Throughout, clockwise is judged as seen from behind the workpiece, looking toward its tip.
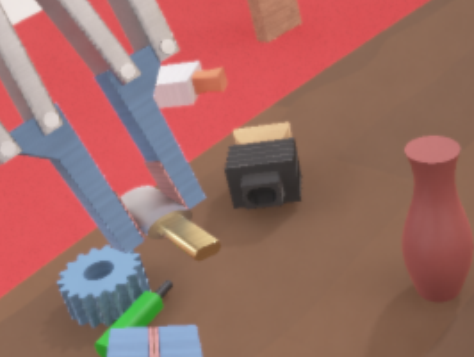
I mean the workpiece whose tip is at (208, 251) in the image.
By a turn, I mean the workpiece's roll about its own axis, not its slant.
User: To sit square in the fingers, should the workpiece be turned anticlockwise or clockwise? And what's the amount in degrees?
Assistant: 13 degrees clockwise
